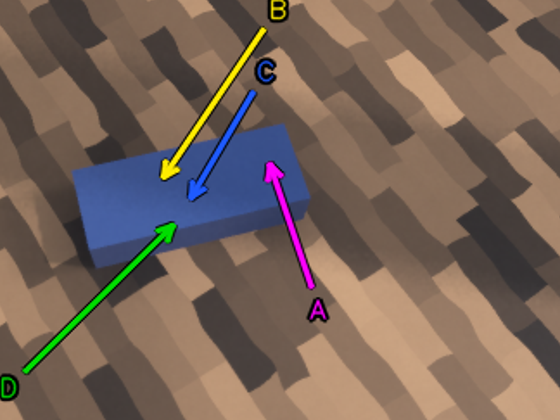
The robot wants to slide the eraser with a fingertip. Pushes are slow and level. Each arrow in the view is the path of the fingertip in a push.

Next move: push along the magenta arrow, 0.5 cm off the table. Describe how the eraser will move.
It slides, and turns counterclockwise by about 35° (seen from above).
